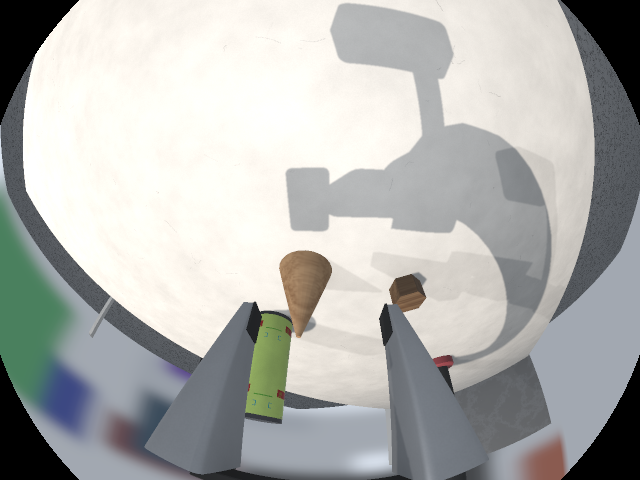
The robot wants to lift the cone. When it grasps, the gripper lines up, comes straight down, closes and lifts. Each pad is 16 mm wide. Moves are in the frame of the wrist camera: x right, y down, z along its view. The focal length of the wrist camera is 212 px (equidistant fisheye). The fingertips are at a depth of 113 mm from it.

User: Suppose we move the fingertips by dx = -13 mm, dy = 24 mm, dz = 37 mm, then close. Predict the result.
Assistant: It's held firmly, and lifts cleanly.

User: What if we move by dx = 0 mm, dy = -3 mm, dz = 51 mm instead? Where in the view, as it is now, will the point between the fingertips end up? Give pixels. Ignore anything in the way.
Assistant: (320, 287)

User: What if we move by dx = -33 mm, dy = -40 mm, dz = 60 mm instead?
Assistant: (280, 239)

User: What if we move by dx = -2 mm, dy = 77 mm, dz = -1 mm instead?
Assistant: (317, 410)

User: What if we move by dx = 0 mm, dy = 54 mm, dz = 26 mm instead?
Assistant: (320, 365)
